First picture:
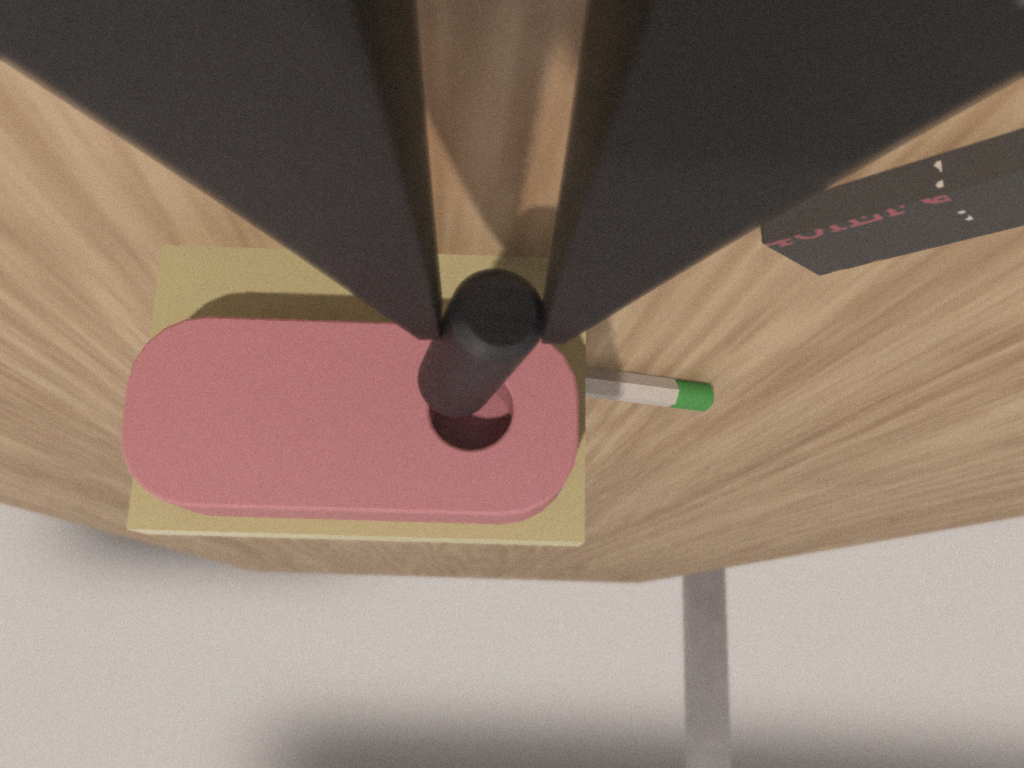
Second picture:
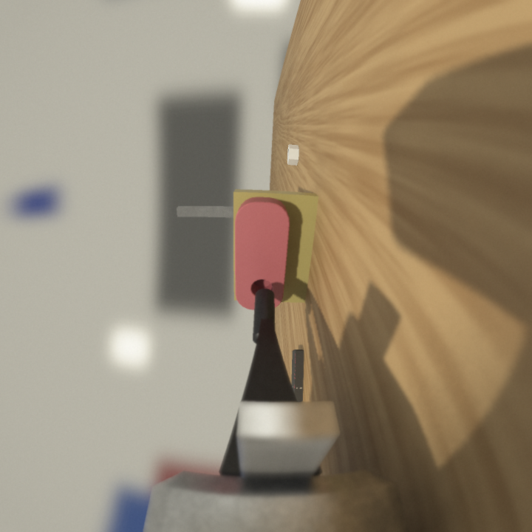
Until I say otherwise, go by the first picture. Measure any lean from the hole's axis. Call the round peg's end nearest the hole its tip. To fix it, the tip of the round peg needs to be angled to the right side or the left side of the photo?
It needs to be angled to the right side.

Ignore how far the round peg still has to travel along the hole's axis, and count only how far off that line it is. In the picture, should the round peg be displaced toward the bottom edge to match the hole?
Yes

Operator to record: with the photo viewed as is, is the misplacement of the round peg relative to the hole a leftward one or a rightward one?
Leftward
